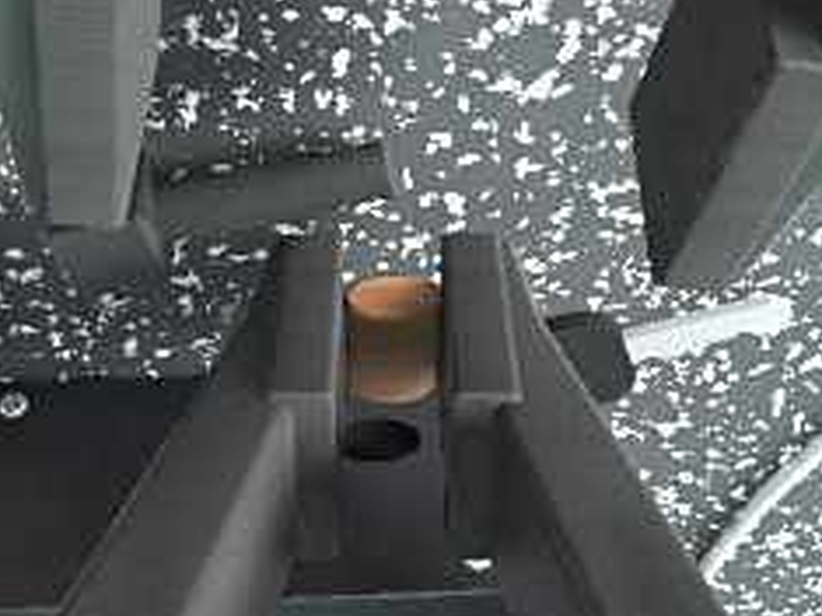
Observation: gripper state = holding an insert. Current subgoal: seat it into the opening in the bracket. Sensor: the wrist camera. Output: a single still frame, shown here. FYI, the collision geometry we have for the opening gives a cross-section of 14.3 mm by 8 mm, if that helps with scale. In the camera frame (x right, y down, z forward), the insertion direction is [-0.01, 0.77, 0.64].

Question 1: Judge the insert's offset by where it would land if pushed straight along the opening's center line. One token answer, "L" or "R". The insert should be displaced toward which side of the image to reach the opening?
L
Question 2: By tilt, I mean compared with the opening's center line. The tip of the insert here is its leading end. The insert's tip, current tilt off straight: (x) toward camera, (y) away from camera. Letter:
y
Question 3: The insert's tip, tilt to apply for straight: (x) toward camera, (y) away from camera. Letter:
x
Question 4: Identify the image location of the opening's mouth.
[376, 440]
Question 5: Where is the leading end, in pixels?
[390, 381]
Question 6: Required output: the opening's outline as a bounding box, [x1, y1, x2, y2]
[331, 418, 421, 462]
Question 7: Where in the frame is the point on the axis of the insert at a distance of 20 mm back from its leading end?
[392, 330]
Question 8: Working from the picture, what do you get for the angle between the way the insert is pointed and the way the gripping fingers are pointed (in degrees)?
58
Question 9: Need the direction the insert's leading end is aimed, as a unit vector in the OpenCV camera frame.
[-0.02, 0.55, 0.83]
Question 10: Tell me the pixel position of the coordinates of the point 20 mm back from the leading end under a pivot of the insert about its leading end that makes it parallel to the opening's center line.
[391, 294]
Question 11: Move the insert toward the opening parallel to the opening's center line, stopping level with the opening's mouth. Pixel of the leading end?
[389, 445]
